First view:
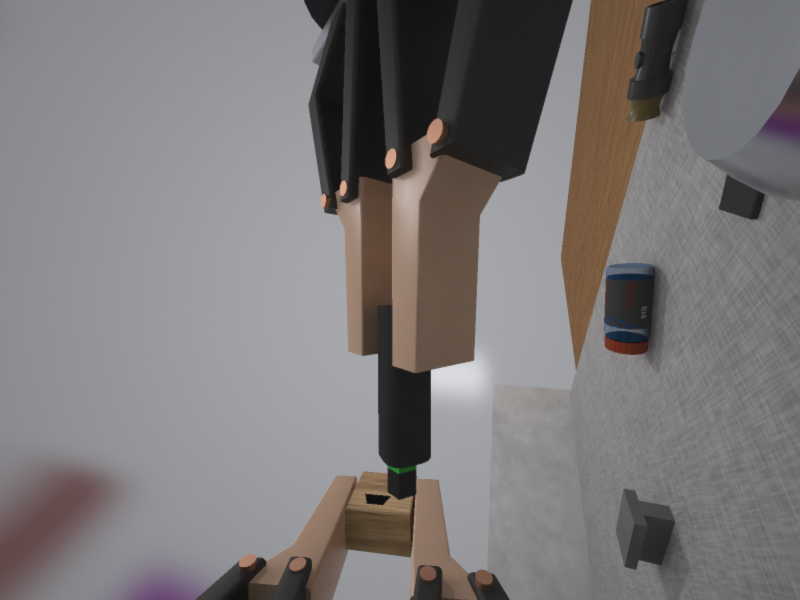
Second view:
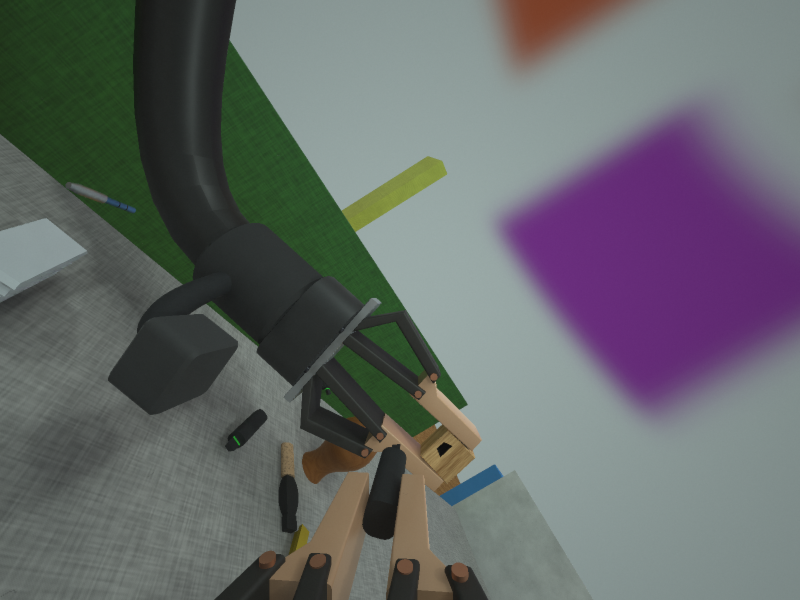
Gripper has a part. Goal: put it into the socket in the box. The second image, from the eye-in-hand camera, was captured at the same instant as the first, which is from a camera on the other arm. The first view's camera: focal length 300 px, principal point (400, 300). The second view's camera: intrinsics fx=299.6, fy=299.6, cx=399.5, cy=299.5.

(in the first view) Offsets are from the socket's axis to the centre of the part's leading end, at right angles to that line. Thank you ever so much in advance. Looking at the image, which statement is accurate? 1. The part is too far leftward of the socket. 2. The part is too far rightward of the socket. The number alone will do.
2
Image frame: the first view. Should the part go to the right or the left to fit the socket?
It should go to the left.
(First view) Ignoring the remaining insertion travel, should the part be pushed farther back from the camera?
Yes.
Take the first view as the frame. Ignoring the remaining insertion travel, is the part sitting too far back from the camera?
No.
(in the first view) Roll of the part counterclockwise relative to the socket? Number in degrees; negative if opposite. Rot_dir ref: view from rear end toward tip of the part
33
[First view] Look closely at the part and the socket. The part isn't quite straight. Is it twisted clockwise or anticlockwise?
anticlockwise
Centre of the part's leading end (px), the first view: (404, 493)
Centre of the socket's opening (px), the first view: (376, 499)
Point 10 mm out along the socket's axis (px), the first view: (376, 474)
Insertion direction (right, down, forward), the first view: [0.02, 1.00, 0.02]
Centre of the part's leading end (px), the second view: (395, 450)
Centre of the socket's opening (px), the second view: (443, 448)
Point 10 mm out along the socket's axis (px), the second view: (444, 456)
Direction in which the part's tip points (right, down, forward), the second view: [0.09, 0.01, 1.00]
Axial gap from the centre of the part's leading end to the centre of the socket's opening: 21.6 mm
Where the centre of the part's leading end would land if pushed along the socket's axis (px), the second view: (398, 434)
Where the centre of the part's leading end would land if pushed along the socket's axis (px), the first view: (405, 562)
